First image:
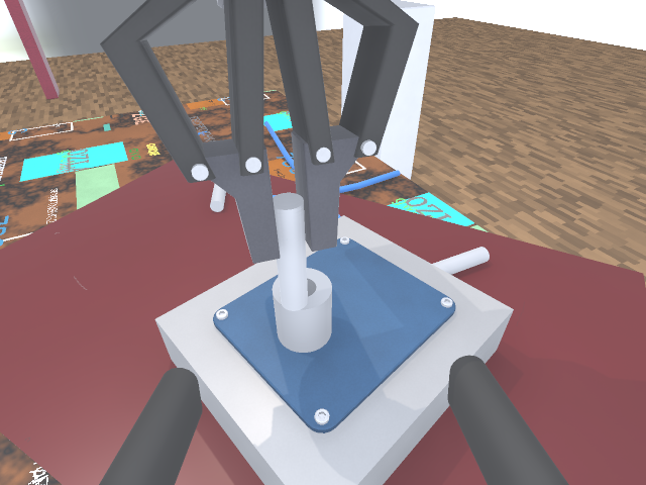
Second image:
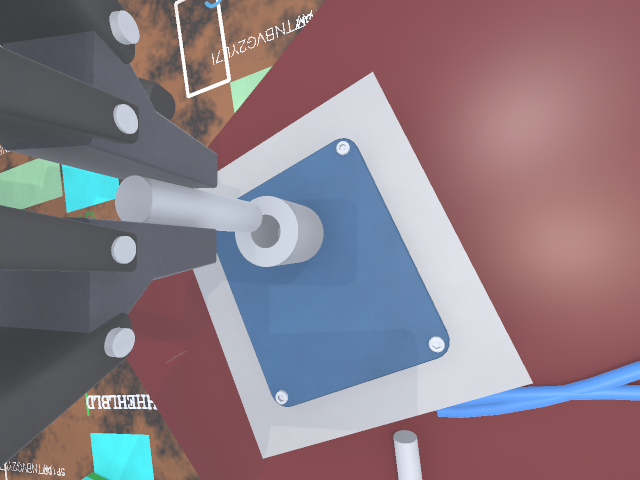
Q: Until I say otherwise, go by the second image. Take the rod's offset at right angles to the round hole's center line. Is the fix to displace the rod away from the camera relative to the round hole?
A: No
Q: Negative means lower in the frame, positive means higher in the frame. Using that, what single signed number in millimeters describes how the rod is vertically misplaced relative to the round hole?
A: +4 mm
